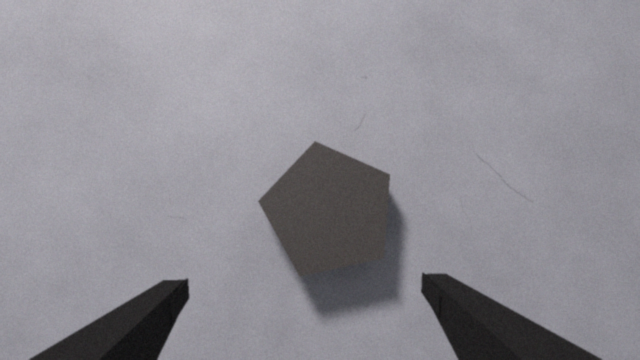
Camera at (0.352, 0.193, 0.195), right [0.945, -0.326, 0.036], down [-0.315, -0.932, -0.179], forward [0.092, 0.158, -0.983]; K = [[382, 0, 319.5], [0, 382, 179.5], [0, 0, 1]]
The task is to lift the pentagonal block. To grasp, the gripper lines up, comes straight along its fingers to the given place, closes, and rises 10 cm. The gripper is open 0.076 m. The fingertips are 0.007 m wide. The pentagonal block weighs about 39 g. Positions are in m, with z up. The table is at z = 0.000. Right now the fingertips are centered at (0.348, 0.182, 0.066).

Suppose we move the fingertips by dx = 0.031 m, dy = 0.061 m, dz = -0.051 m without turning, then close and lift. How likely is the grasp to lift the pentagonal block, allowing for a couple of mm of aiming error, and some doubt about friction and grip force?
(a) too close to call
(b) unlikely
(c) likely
b

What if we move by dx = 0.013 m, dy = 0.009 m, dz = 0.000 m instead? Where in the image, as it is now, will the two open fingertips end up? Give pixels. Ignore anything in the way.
(220, 247) and (446, 242)
